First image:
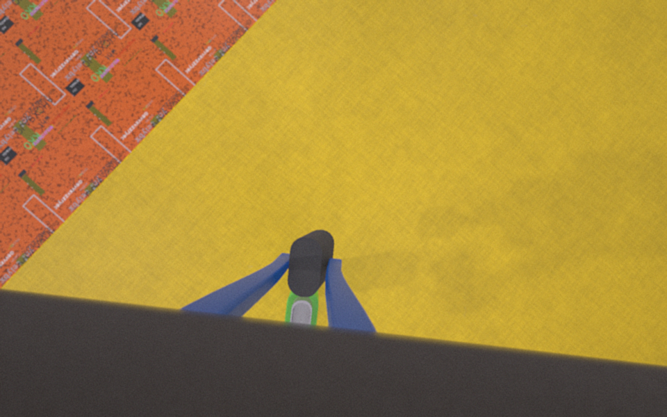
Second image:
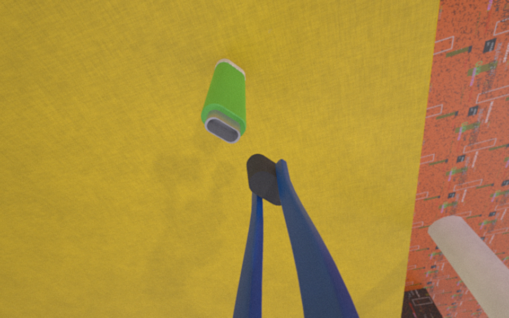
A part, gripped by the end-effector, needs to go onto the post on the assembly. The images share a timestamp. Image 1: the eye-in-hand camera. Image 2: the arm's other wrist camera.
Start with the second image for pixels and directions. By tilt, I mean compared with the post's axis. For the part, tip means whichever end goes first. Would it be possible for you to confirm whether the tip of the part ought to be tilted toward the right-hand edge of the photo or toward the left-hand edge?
It ought to be tilted toward the right-hand edge.

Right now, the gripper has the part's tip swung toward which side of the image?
Left

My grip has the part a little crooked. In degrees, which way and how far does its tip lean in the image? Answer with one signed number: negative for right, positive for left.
2°

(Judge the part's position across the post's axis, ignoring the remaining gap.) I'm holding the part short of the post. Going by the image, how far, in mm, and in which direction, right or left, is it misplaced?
23 mm, right

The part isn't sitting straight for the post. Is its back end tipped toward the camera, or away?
Toward

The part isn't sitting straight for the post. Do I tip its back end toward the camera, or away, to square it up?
Away

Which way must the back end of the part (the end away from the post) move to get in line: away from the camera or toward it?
Away from the camera

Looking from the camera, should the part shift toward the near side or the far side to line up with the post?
Near side
